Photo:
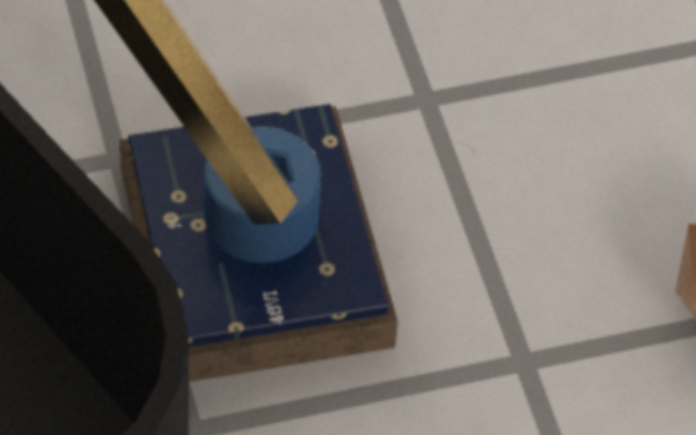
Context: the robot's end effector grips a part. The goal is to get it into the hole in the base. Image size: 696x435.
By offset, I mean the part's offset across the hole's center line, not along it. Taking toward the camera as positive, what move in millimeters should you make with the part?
-7.3 mm
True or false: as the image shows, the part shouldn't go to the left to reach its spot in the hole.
False
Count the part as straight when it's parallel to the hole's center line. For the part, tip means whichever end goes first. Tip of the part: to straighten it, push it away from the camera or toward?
Toward
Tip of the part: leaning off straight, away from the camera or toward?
Away
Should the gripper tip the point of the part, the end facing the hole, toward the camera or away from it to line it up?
Toward the camera
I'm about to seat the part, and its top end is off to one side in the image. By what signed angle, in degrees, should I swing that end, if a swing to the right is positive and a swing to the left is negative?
21.4°
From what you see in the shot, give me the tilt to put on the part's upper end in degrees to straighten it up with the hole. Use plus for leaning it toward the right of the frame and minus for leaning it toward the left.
21.4°
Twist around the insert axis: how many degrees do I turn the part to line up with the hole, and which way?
9.1°, clockwise
